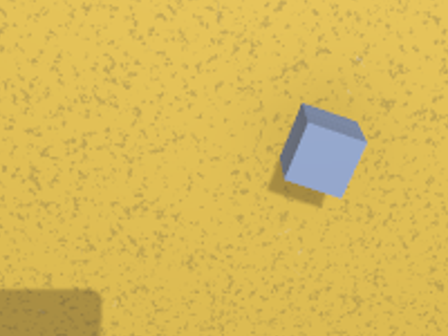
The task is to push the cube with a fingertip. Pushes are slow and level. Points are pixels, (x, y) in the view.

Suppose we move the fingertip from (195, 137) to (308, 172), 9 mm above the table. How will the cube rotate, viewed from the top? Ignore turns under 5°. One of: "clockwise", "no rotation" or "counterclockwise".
counterclockwise
